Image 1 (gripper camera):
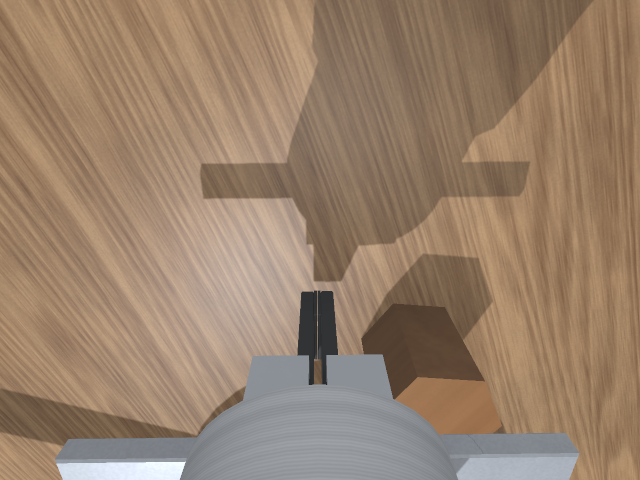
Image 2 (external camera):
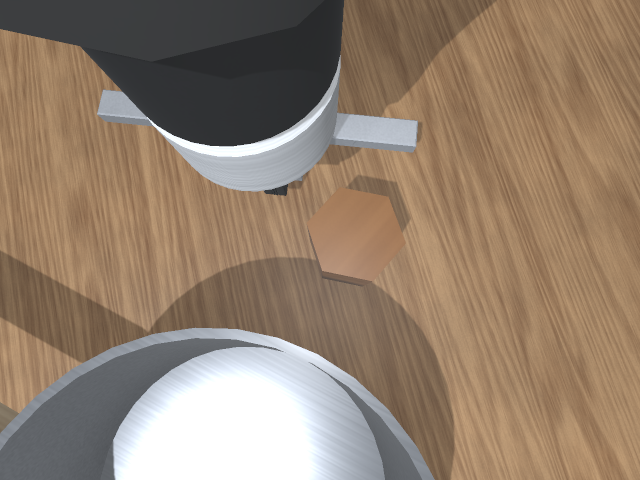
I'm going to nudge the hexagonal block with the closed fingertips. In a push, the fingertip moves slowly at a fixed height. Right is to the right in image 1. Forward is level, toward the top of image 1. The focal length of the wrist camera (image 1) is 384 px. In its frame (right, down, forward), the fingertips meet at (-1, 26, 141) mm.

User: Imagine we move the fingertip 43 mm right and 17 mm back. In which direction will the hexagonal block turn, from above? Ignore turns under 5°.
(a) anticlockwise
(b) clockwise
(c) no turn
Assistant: b

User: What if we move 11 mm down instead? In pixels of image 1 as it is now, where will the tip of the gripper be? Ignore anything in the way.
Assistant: (317, 296)

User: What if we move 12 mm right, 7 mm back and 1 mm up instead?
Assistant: (350, 330)

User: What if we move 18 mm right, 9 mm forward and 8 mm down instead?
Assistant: (365, 279)
